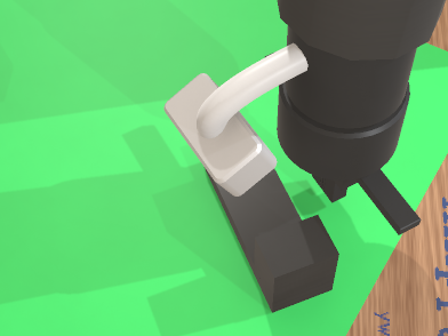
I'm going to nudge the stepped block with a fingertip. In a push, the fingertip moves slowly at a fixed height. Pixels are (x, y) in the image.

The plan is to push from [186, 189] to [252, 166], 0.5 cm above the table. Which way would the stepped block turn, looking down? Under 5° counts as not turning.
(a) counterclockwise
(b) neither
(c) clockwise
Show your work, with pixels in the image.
In the image, it goes mostly right.
The center of mass is at [276, 235]. Projected to the push's height, it's at [276, 243].
The push's line passes above the center of mass.
Pushing right, above the center of mass, turns it clockwise.
Answer: c
